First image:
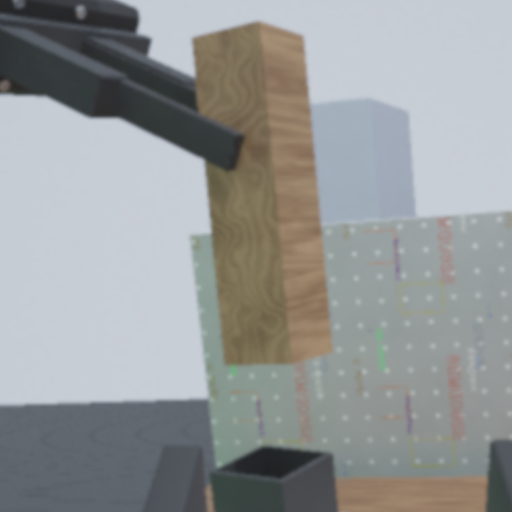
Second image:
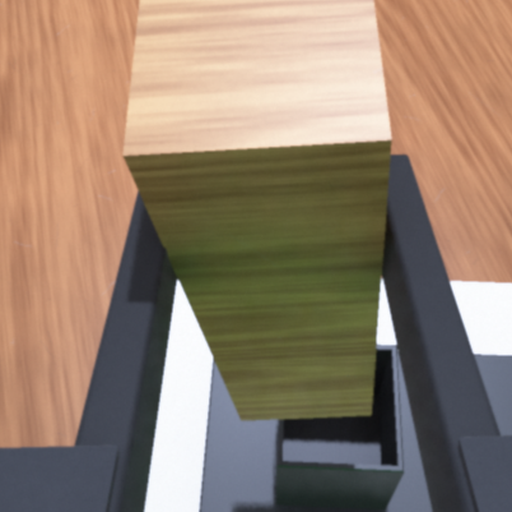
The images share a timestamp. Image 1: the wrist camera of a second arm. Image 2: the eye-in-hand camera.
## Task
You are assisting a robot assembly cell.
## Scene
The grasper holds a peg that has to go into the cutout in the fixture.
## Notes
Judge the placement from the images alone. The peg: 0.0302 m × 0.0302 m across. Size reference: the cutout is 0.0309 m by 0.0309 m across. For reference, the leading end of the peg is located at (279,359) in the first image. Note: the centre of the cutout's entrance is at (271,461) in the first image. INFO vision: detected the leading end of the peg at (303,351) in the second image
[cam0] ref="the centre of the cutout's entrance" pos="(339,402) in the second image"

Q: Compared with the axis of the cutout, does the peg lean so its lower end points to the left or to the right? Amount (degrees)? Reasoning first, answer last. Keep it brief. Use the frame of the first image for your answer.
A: Lower end at (279,359)
50 mm back along its center line: (267,228)
If it were straight, that would be at (266,228)
The difference has a component of 0.8 px to the right
At about 2.66 px/mm, that's 0.8 / 2.66 = 0.3 mm
Its top leans asin(0.3 / 50) = 0° that way
Final answer: 0 degrees
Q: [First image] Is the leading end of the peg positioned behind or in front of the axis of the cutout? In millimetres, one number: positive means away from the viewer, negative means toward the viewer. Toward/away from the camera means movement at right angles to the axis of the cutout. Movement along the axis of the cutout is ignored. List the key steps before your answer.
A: The first image: lower end at (279,359), cutout at (271,461)
The second image: lower end at (303,351), cutout at (339,402)
Let g be the gap along the axis, d the offset away from the first image's camera, and s the offset to the right in the first image
s ≈ 7.0 mm
In the first image it looks 38.4 mm out along the axis: 0.95 g + 0.31 d = 38.4
In the second image it looks 9.1 mm out along the axis: 0.3 g - 0.73 d + 0.62 s = 9.1
Solving: g = 37.5 mm, d = 8.9 mm
Final answer: 8.9
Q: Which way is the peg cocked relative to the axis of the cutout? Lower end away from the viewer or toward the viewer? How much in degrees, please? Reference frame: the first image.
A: 5 degrees toward
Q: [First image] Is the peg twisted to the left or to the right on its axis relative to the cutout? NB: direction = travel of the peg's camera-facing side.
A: right
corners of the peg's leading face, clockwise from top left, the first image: (224,365), (268,354), (333,352), (292,364)
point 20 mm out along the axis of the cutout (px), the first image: (266,410)
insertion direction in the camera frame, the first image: [0.09, 0.98, 0.17]
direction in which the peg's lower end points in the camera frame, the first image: [0.09, 0.99, 0.08]
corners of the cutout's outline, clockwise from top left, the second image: (286,345), (392,349), (398,466), (282,460)
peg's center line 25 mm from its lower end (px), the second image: (297,315)
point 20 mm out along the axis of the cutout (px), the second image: (344,378)
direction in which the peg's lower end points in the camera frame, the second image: [0.07, 0.61, 0.79]
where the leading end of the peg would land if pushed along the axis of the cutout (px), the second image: (299,400)
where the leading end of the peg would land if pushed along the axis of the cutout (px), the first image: (289,452)
